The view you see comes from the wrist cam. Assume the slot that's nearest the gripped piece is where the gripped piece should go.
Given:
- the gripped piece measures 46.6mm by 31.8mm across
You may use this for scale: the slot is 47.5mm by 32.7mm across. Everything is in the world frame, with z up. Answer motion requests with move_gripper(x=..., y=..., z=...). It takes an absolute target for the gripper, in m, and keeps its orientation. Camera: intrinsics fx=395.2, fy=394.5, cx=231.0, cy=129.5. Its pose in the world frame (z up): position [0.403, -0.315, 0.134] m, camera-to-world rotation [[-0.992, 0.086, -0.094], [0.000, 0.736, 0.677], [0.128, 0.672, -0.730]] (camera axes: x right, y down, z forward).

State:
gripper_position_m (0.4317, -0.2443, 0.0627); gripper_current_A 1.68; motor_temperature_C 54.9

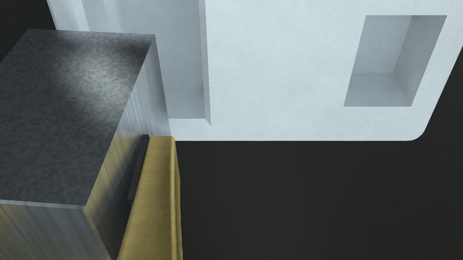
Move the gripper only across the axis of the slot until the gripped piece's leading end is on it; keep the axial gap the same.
move_gripper(x=0.4230, y=-0.2473, z=0.0638)
